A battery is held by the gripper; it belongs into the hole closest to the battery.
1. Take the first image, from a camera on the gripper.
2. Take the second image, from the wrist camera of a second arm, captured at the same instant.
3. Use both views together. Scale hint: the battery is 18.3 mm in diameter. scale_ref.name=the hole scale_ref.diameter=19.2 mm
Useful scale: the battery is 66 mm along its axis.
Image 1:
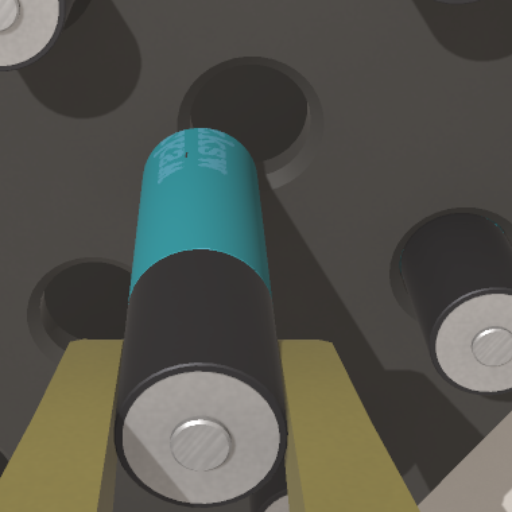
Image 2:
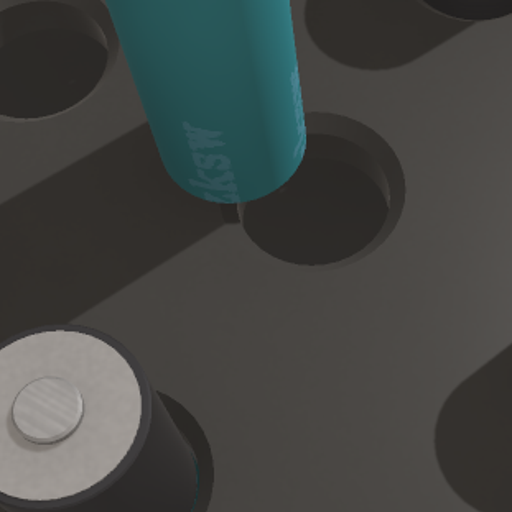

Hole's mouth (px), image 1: [250, 126]
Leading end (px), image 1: [200, 180]
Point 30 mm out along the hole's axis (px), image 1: [260, 210]
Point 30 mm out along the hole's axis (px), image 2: [291, 20]
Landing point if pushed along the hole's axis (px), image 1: [200, 179]
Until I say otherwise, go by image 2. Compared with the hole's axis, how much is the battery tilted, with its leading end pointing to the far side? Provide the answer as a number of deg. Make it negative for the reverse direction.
0
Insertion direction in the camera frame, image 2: [0.00, 0.36, 0.93]
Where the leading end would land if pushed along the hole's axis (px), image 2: [233, 142]
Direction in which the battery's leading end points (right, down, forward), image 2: [0.00, 0.36, 0.93]
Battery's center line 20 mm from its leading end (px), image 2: [207, 33]
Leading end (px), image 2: [233, 142]
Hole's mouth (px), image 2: [312, 189]
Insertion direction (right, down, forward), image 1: [0.02, -0.34, 0.94]
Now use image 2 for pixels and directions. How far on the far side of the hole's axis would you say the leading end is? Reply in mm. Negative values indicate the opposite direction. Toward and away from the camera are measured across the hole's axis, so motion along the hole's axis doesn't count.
9
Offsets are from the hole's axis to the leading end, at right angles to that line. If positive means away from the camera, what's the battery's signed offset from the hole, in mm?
+9 mm
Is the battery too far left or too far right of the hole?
left
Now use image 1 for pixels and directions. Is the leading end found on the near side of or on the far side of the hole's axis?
Far side
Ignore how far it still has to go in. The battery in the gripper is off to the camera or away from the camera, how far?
Away from the camera, 9 mm.
